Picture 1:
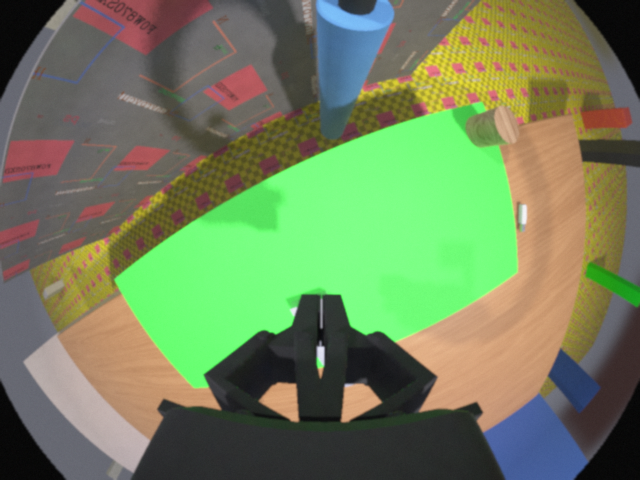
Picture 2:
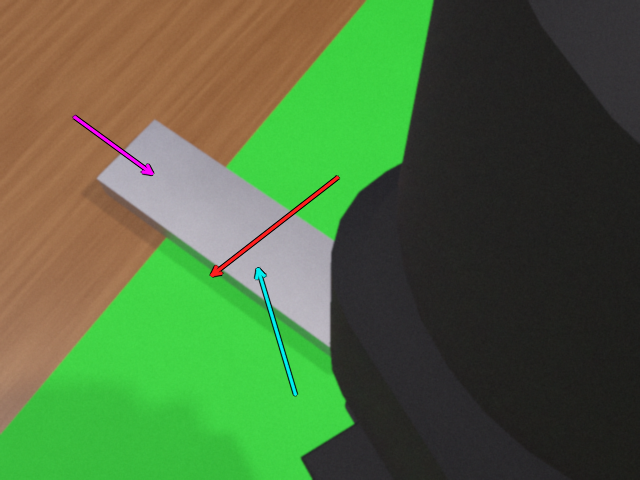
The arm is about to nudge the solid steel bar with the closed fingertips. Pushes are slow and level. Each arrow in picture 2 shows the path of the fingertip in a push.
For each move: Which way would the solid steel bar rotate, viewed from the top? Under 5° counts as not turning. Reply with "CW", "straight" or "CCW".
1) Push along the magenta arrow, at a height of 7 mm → straight
